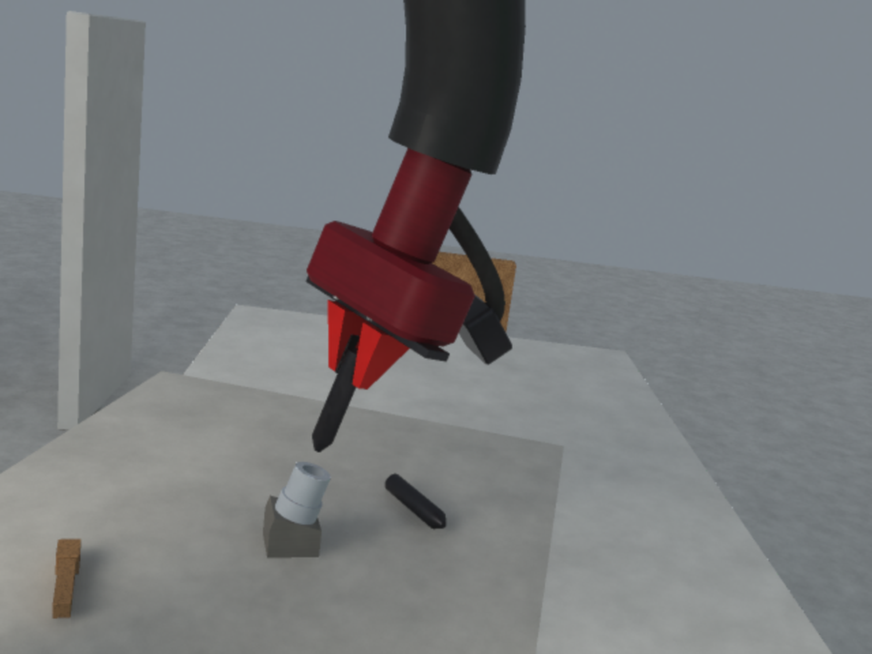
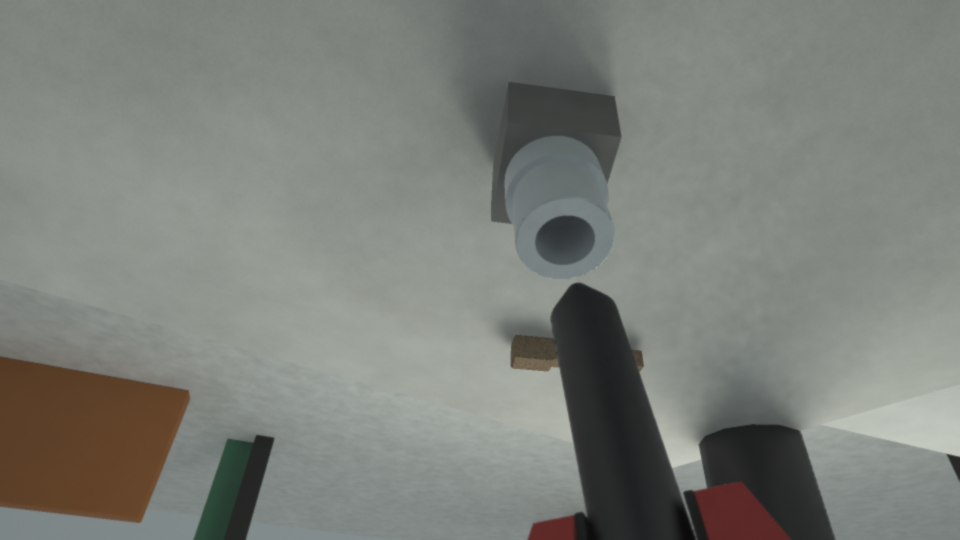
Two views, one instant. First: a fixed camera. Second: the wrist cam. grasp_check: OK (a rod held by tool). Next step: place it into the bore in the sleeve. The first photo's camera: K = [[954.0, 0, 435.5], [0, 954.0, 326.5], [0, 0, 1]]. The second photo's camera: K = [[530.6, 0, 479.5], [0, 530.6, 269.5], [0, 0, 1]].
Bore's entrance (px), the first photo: x=313, y=470
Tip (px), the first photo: x=317, y=450
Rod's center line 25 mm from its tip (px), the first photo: x=330, y=418
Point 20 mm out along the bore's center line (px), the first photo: x=324, y=444
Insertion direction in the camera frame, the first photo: [-0.39, 0.90, 0.18]
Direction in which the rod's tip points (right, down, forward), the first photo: [-0.39, 0.89, 0.22]
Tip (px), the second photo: x=577, y=290
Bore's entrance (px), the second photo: x=564, y=241
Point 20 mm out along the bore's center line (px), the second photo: x=574, y=289
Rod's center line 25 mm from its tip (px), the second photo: x=597, y=369
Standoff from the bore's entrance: 15.4 mm
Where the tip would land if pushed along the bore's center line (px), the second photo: x=569, y=253
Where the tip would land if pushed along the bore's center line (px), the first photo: x=308, y=470

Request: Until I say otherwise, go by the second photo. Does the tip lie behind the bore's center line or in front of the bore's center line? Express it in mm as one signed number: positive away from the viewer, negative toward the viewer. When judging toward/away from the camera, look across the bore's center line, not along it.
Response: +4.2

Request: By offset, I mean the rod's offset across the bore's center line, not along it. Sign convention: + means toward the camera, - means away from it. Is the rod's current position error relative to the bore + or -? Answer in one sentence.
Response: The error is -.

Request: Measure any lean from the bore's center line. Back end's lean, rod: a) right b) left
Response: a

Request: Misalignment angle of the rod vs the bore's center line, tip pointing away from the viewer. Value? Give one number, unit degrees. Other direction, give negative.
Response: -2

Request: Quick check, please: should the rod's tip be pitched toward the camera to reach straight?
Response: No

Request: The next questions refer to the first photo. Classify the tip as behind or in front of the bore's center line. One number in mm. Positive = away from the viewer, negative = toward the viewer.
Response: -3.0

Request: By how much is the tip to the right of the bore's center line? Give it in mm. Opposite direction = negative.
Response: -2.9

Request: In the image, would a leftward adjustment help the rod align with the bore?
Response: No
